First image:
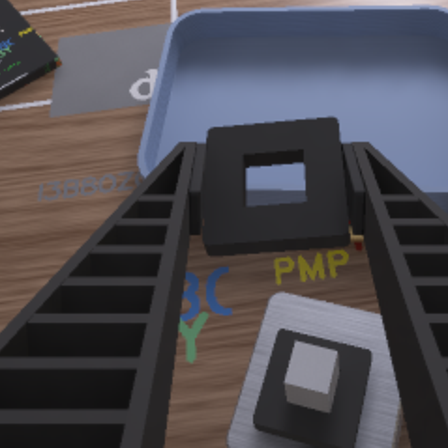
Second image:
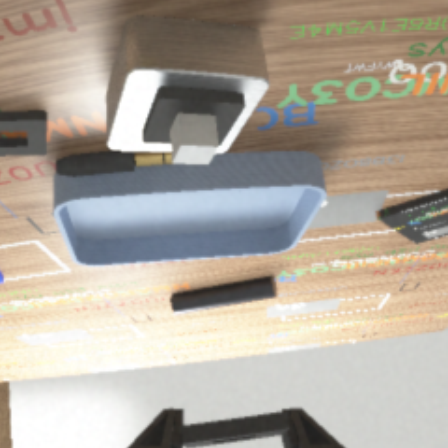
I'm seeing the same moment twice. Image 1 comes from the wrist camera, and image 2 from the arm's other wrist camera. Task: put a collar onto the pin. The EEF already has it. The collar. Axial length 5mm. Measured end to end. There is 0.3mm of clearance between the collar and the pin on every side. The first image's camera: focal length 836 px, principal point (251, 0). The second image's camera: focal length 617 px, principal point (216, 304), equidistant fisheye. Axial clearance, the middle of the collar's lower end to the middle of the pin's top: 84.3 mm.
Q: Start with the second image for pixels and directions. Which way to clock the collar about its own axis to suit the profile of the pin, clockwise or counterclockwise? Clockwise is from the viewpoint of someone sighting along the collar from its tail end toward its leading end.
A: clockwise
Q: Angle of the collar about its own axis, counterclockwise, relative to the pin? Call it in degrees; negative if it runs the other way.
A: +17
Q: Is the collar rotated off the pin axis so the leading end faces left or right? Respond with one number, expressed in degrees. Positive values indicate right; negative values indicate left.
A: -2
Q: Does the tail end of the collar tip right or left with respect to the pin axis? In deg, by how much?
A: 2 deg right
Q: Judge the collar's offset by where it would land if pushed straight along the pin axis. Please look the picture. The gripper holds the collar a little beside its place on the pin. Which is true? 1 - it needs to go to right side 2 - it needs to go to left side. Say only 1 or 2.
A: 2
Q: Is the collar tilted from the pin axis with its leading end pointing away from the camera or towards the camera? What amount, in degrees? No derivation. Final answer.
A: 2 deg away
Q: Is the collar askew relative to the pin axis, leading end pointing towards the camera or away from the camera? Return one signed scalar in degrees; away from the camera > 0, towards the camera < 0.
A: +2
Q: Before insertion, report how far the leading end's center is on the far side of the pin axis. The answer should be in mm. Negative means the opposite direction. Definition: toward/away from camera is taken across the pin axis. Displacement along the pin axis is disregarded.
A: -2.0
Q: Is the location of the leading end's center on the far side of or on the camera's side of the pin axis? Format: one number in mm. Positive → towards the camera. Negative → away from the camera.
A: +2.0
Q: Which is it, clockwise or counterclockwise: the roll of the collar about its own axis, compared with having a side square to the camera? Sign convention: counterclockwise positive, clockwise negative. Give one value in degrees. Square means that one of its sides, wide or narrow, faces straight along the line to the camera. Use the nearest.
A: -2
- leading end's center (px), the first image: (276, 190)
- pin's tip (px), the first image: (311, 366)
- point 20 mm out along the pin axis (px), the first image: (307, 331)
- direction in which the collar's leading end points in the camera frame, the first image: [0.14, 0.72, 0.68]
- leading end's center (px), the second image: (232, 422)
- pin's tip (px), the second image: (195, 155)
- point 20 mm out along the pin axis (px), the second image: (200, 212)
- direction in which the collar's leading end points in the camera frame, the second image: [-0.14, -0.95, 0.27]
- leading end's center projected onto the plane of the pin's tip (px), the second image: (203, 151)
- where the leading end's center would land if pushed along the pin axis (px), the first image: (301, 374)
